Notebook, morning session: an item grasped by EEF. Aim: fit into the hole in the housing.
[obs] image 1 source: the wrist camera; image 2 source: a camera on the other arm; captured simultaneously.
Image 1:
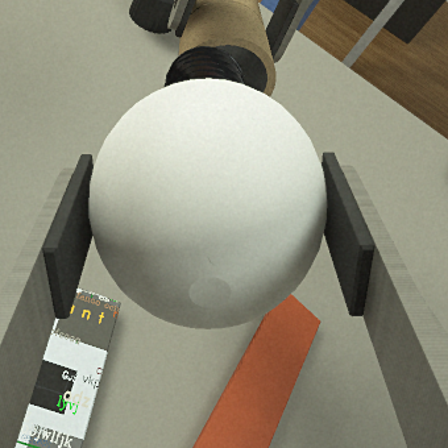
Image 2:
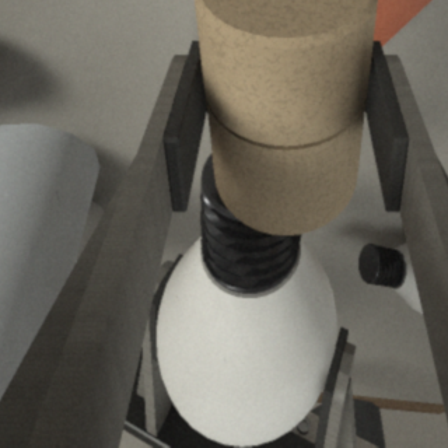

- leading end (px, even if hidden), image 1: [204, 80]
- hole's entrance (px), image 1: [226, 80]
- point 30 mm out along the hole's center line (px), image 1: [232, 140]
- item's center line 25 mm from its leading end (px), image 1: [205, 119]
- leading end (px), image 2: [254, 171]
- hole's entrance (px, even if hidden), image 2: [286, 163]
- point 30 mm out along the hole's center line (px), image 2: [286, 235]
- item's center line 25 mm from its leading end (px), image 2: [251, 243]
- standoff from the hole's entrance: 3.6 mm
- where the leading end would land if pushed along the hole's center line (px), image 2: [253, 161]
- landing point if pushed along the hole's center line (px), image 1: [204, 74]
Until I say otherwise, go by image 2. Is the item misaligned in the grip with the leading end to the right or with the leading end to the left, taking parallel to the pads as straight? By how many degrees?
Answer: 0°
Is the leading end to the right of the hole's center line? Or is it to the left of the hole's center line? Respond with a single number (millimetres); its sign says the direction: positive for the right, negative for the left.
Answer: -7.7
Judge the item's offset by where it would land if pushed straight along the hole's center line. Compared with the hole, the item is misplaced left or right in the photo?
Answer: Left
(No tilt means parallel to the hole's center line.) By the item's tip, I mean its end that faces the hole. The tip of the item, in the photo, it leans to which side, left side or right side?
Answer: right
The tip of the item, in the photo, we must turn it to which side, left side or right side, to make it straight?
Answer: left
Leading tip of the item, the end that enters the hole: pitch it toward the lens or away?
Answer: Toward the lens
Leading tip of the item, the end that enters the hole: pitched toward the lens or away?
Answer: Away
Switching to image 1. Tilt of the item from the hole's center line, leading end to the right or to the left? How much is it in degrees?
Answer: 0°
